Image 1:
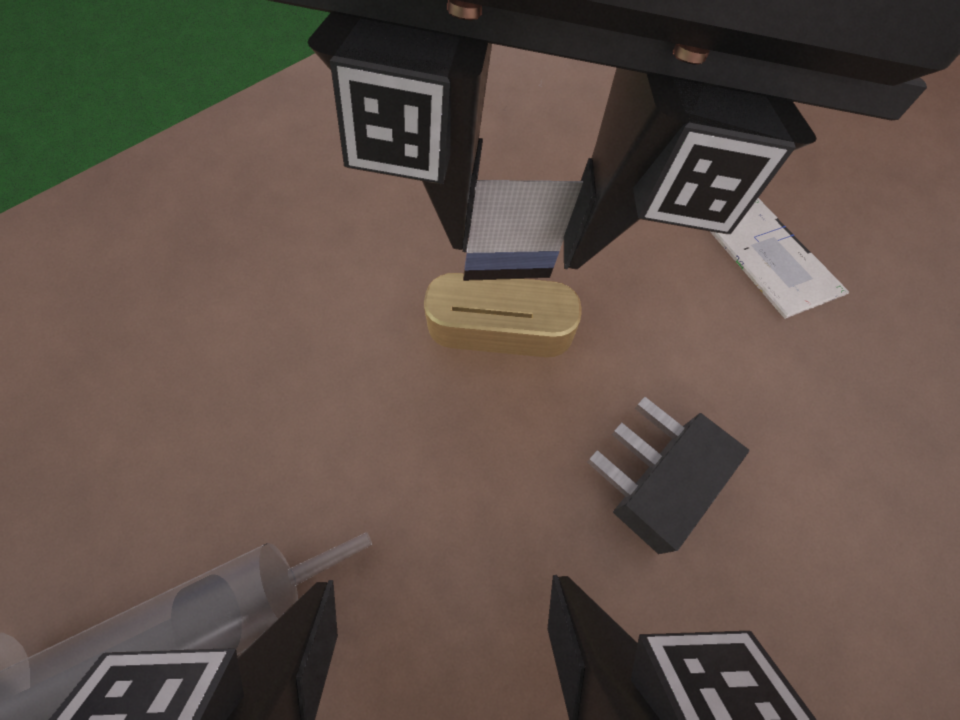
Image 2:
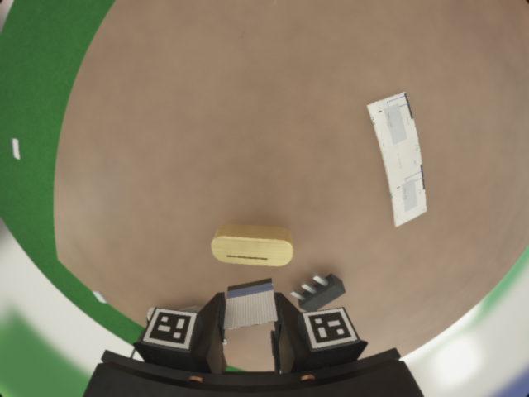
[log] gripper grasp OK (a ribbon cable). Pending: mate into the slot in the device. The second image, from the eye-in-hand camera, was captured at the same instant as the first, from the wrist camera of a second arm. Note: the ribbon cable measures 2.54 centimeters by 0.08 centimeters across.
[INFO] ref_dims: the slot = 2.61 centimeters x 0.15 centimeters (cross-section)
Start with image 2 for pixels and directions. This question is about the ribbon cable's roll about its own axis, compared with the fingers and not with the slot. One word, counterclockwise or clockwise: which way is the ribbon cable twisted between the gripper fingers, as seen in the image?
counterclockwise

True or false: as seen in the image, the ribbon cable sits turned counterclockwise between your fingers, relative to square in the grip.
True

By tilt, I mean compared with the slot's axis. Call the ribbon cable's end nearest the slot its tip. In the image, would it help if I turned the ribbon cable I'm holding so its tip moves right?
Yes

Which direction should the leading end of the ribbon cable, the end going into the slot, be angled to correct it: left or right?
right

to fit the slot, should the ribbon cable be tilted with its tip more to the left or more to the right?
right

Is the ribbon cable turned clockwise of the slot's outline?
No.

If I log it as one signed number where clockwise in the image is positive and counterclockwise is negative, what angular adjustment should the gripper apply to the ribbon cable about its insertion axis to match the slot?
16°

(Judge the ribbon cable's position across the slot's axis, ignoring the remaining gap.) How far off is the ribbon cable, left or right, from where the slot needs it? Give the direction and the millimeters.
4 mm right

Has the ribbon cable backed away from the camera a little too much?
Yes

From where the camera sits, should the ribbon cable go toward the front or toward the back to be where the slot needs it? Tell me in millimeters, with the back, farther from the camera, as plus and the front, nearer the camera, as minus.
-1 mm

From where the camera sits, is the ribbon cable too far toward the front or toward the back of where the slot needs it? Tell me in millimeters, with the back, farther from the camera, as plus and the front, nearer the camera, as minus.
+1 mm

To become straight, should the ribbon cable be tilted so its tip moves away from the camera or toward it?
It should be tilted so its tip moves toward the camera.

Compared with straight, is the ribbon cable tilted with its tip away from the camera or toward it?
It's tilted with its tip away from the camera.

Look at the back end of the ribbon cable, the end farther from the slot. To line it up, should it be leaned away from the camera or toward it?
Away
